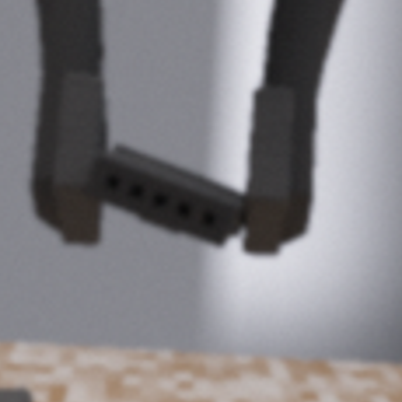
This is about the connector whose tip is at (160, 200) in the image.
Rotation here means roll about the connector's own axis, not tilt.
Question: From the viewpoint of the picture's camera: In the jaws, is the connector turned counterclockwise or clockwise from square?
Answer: Clockwise
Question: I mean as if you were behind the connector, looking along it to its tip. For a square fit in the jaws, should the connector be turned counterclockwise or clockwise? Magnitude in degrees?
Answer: Clockwise, 17.2°
